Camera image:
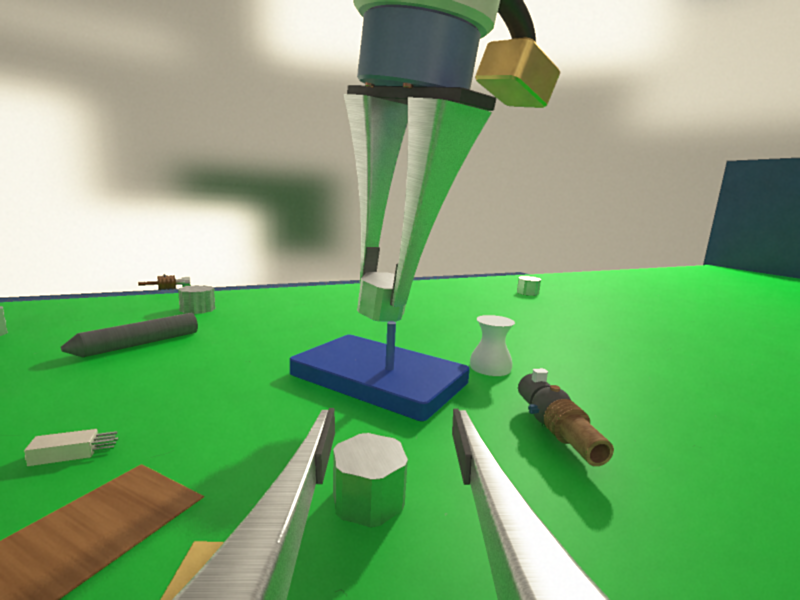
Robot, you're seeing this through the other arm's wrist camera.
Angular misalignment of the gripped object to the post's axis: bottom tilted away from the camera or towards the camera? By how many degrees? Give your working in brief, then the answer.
If it were straight, the gripped object would be seen about 74° from end-on
It's seen about 67° from end-on
Its back end leans 74 - 67 = 7° towards the camera, so its bottom points away from the camera
Answer: Away, 7°
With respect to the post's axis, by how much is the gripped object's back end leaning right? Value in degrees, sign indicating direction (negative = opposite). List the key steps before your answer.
Bottom at [381, 311]
20 mm back along its center line: [385, 282]
If it were straight, that would be at [382, 281]
The difference has a component of 3.3 px right
At about 1.59 px/mm, that's 3.3 / 1.59 = 2.1 mm
Its back end leans asin(2.1 / 20) = 6° that way, so its bottom points left
Answer: 6
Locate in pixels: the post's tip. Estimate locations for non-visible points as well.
[391, 322]
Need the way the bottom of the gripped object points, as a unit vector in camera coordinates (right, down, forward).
[-0.16, 0.92, 0.36]
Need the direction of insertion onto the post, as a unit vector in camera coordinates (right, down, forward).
[-0.05, 0.97, 0.24]
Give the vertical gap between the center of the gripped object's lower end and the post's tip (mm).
8.0 mm
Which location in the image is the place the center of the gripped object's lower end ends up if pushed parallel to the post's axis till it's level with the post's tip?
[380, 323]
